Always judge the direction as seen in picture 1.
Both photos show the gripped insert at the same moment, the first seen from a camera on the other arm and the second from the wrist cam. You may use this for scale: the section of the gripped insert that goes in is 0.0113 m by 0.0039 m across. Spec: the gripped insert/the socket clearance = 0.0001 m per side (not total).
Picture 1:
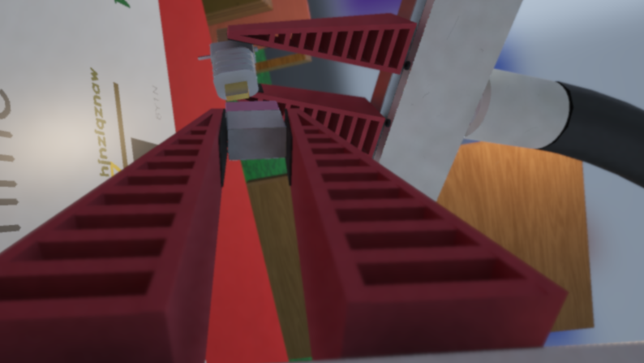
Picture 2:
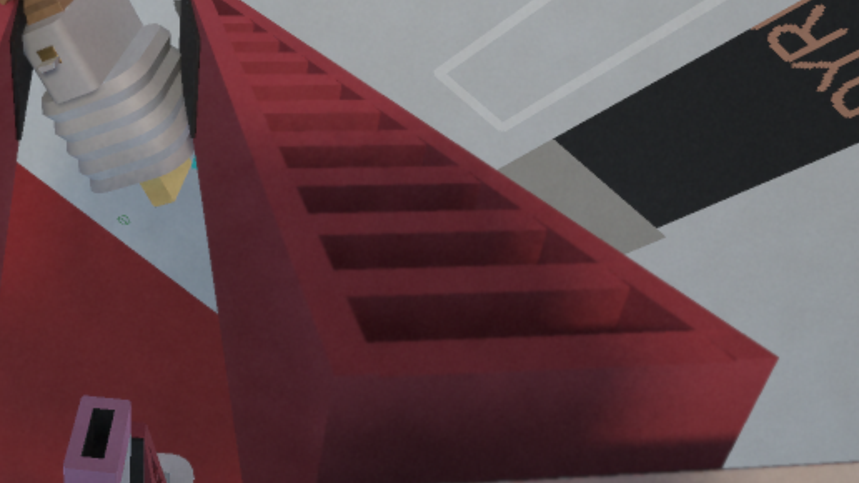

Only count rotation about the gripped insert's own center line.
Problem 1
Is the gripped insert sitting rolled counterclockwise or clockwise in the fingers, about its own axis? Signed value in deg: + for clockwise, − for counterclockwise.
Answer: -23
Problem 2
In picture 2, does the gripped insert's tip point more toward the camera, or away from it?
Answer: away
